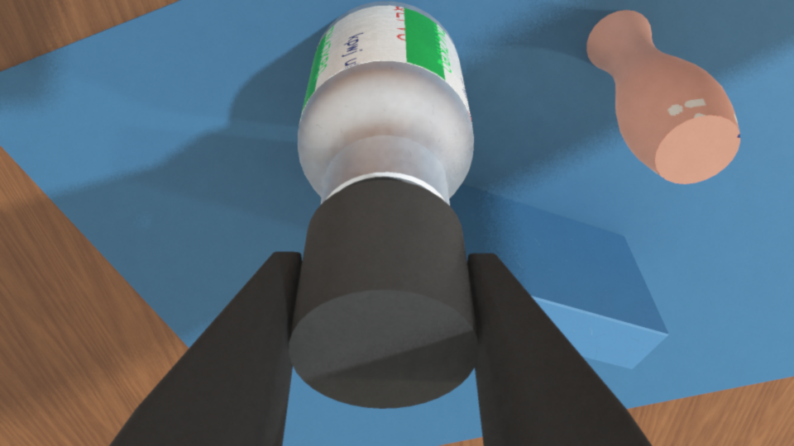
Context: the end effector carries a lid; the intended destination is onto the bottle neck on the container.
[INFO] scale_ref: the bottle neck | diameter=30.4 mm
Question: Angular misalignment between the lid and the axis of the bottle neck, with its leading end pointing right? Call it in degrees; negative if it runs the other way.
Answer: 0
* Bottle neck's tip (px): [385, 228]
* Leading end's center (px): [385, 242]
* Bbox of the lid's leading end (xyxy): [307, 179, 462, 295]
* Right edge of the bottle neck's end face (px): [449, 229]
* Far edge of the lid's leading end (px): [384, 295]
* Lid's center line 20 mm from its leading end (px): [384, 310]
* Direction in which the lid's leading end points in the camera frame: [-0.01, -0.64, 0.76]
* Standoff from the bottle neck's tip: 0.0047 m
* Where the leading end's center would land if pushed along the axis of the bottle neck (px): [385, 228]
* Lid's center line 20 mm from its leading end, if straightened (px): [384, 310]
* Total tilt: 0°
